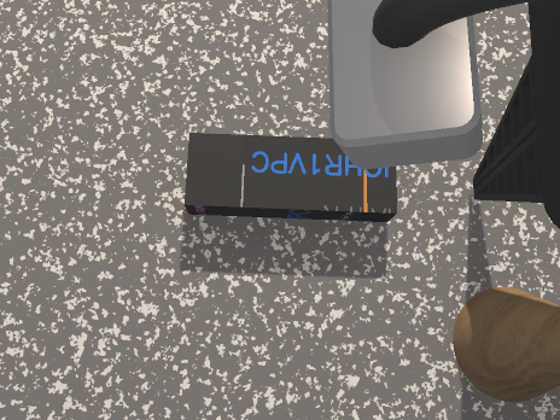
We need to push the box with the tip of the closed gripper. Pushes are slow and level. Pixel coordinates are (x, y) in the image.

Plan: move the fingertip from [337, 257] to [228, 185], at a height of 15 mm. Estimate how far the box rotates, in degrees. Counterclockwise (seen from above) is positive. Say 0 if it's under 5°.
-17

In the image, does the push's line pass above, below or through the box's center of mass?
Below it

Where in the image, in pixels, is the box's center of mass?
[290, 178]

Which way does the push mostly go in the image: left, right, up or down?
left
